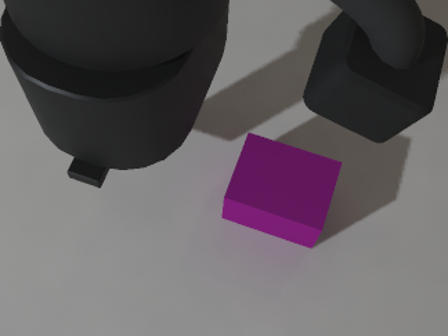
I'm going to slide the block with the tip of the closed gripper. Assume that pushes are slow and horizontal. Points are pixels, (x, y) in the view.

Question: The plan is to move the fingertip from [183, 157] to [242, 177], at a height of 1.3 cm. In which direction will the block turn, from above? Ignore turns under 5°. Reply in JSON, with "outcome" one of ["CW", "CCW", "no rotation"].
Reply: {"outcome": "no rotation"}

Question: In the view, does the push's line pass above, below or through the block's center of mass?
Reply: Through it

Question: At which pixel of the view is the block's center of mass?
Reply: [280, 191]

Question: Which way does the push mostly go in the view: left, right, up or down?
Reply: right
